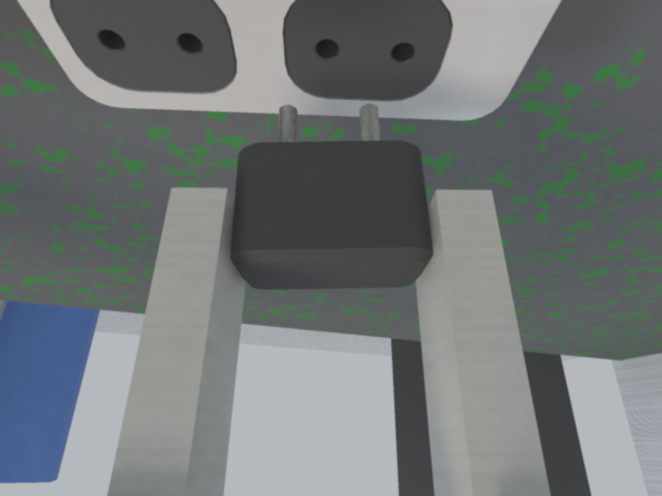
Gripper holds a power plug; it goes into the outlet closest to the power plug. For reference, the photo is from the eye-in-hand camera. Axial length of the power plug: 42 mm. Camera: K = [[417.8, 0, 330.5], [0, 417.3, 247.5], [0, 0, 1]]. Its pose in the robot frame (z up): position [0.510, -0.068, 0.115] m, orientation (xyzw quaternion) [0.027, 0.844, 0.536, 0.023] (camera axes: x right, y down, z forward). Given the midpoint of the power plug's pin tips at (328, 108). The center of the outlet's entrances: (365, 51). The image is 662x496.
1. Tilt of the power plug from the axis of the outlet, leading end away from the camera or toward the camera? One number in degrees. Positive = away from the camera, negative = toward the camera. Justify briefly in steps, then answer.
If it were straight, the power plug would be seen about 46° from end-on
It's seen about 50° from end-on
Its tail end leans 50 - 46 = 4° away from the camera, so its leading end points toward the camera
Answer: -4
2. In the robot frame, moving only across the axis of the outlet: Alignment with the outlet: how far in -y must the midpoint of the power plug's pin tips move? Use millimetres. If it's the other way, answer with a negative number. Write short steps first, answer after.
Move right ≈ 9.0 mm, along [-1.00, 0.03, 0.00]
Move away from the camera ≈ -1.4 mm, along [0.03, 1.00, 0.00]
y: 9.0 × 0.03 + -1.4 × 1.0 = -1.1 mm
Answer: 1.1
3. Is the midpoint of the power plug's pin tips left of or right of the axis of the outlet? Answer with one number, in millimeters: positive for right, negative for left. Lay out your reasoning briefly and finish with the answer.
Leading end at (328, 108), outlet at (365, 51)
Gap along the axis ≈ 17.1 mm
Pushed straight in, it lands at (329, 57)
Its miss has a component of 35.9 px left
Scale that way ≈ 3.98 px/mm
Offset = 35.9 / 3.98 = 9.0 mm
Answer: -9.0
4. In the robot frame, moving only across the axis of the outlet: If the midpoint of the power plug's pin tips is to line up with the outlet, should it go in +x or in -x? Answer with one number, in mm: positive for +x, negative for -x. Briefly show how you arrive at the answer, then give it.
Move right ≈ 9.0 mm, along [-1.00, 0.03, 0.00]
Move away from the camera ≈ -1.4 mm, along [0.03, 1.00, 0.00]
x: 9.0 × -1.0 + -1.4 × 0.03 = -9.0 mm
Answer: -9.0
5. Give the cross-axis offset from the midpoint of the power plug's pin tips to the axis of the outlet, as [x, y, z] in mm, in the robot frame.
[-9.0, -1.1, 0.0]
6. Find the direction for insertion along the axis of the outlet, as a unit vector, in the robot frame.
[0.00, 0.00, -1.00]
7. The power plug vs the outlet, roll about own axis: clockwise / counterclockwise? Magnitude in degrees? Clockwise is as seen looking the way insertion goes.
2° counterclockwise
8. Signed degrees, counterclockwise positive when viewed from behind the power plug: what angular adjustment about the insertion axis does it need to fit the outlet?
-2
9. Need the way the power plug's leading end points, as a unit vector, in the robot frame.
[0.03, -0.06, -1.00]
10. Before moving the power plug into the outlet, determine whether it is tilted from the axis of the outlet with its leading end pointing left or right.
Left
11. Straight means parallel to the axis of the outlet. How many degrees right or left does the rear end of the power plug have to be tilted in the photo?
2° left.
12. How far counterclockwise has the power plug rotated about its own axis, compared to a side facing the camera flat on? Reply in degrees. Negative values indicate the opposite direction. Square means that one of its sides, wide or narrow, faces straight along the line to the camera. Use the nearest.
-1
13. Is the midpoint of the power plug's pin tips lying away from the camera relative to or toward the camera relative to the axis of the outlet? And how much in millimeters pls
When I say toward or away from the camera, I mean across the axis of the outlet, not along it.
1.4 mm away
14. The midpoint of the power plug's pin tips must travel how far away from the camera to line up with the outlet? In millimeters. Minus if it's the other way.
-1.4
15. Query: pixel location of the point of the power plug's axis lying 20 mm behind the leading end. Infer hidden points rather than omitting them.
(330, 182)
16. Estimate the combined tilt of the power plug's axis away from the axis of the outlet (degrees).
4
